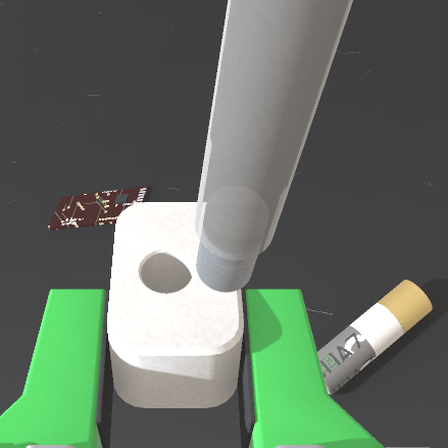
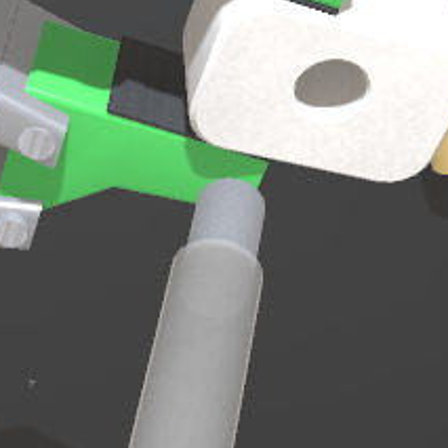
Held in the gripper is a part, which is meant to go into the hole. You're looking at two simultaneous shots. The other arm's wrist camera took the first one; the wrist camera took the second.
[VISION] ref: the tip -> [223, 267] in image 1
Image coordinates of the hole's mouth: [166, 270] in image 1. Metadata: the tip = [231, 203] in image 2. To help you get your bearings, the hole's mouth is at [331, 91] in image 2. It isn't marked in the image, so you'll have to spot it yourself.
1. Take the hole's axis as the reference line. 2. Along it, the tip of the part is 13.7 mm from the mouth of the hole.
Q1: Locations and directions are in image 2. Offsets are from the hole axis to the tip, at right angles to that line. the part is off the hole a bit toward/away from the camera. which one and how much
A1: away, 2.4 mm
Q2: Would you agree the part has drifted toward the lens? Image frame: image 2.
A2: No
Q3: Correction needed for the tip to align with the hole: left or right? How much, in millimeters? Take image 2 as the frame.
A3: 13.1 mm right
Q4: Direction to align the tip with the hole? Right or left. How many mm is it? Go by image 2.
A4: 13.1 mm right
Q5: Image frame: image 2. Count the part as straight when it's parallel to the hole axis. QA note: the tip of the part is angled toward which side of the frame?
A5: Right
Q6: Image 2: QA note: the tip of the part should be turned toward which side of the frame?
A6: Left
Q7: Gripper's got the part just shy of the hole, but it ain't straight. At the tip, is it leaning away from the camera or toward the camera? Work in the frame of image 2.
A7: Away
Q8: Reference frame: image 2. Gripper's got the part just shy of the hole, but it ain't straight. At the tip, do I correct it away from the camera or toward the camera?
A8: Toward
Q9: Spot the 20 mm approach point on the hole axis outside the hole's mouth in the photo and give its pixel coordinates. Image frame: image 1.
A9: [165, 181]
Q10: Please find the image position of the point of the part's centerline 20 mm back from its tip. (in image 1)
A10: [243, 185]
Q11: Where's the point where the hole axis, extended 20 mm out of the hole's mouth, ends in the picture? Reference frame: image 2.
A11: [353, 206]
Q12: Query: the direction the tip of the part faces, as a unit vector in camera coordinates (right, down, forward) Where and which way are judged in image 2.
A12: [0.18, -0.75, 0.64]
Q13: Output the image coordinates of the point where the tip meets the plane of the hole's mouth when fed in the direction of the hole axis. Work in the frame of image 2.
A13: [223, 126]
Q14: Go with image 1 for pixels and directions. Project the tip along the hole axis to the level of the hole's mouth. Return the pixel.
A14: [219, 325]
